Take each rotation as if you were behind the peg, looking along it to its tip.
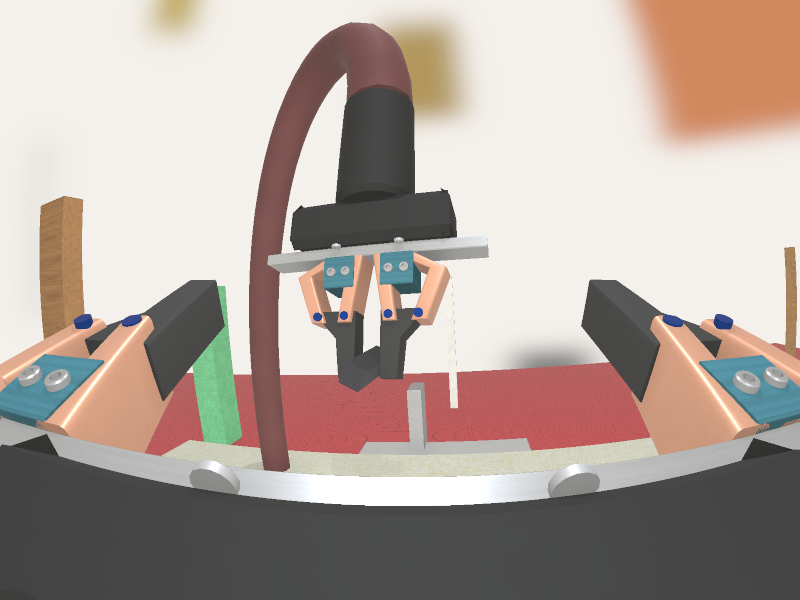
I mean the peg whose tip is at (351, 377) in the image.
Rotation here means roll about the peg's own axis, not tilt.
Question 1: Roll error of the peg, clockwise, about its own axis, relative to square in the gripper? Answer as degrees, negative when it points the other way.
-26
